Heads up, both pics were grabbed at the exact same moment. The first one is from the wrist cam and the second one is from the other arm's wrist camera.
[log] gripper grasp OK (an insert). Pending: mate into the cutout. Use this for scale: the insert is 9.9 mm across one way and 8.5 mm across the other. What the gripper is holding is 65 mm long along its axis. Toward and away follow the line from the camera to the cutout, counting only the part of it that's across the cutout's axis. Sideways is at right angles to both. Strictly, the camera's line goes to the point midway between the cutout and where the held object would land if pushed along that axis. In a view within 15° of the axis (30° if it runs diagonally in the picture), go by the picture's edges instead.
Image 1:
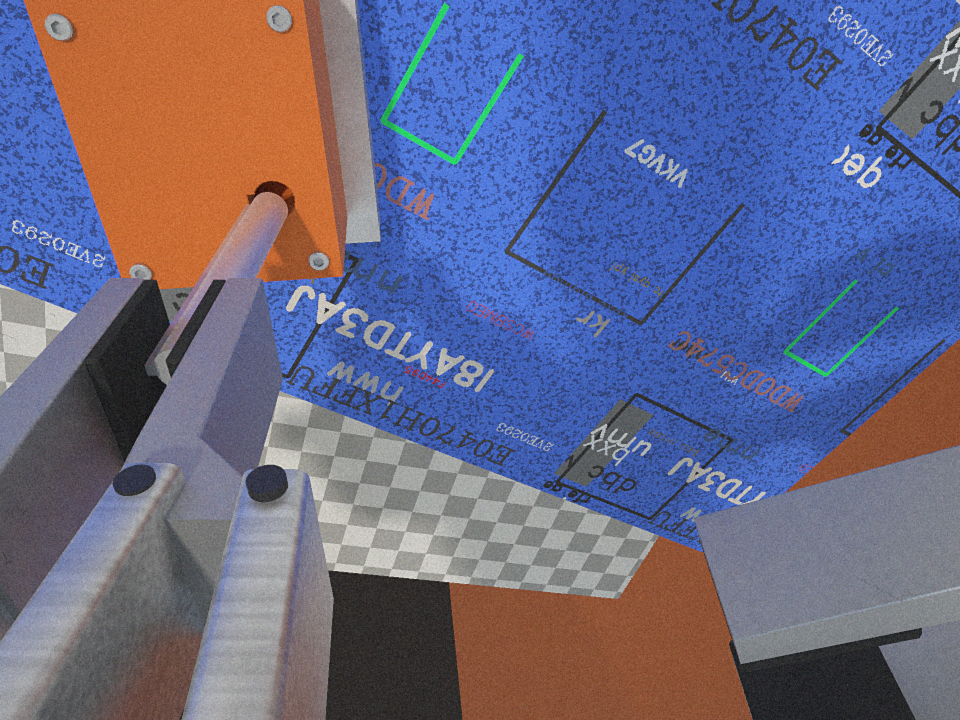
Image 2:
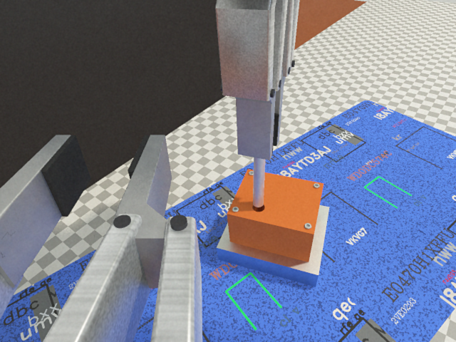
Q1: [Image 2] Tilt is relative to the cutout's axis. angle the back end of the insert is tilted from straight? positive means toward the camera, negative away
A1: -6°

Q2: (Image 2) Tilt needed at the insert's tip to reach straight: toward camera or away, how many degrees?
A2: Away, 6°

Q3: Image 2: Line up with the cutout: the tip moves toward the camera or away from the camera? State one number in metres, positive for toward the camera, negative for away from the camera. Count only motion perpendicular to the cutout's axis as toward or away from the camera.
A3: 0.0009

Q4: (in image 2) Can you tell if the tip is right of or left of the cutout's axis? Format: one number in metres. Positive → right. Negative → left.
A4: -0.0004

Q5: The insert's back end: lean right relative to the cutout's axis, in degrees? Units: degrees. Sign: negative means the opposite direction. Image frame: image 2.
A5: 2
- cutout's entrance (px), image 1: (274, 200)
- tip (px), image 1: (270, 208)
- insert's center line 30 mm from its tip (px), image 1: (236, 269)
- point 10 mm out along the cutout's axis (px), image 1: (269, 217)
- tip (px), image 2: (258, 203)
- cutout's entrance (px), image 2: (258, 207)
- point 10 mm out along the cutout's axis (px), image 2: (258, 198)
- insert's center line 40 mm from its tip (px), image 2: (259, 162)
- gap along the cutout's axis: 0.0032 m
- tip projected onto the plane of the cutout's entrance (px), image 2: (258, 206)
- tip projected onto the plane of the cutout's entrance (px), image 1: (271, 203)
